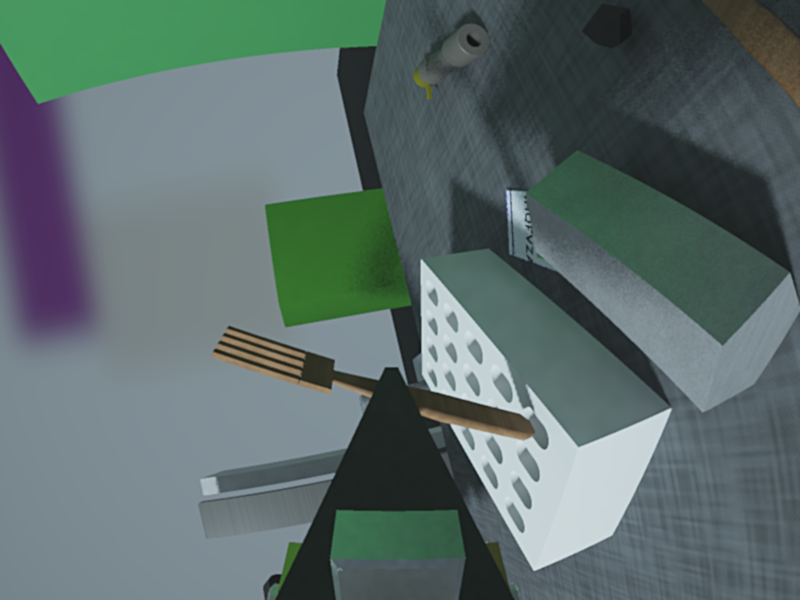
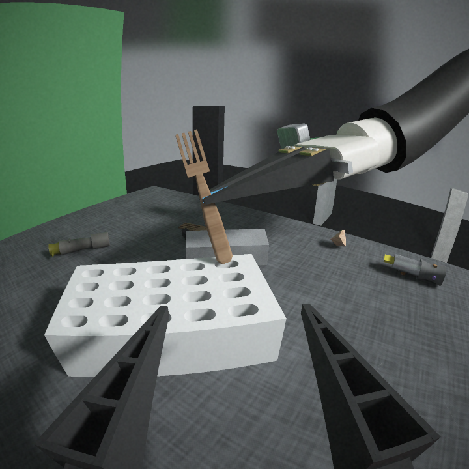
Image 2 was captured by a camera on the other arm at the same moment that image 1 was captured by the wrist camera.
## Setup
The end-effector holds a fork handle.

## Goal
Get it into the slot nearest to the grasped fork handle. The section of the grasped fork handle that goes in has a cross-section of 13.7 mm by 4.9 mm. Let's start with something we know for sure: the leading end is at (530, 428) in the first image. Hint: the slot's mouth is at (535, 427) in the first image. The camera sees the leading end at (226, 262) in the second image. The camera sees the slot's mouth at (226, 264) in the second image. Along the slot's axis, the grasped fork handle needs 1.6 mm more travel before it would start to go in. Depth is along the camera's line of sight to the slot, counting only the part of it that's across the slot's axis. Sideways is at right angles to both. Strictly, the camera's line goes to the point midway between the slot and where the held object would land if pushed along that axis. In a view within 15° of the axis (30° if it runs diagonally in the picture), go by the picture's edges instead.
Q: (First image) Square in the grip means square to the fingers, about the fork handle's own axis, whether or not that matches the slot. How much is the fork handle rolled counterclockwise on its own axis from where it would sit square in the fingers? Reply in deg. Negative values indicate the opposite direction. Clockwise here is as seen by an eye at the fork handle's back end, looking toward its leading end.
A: -4.3

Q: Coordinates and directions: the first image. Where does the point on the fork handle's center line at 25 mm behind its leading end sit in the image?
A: (470, 414)

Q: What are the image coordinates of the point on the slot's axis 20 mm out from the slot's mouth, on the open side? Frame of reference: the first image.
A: (486, 442)

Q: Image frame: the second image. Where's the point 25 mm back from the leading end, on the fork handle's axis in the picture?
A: (216, 233)

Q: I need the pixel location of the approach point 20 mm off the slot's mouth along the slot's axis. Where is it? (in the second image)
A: (227, 242)

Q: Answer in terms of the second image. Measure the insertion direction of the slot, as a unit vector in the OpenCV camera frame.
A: [-0.03, 0.90, 0.43]

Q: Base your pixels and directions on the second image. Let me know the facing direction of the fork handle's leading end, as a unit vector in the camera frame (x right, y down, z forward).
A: [0.29, 0.95, 0.08]

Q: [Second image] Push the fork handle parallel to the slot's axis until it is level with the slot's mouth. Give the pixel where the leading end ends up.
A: (226, 264)

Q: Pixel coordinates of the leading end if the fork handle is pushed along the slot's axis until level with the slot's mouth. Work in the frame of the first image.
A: (534, 427)
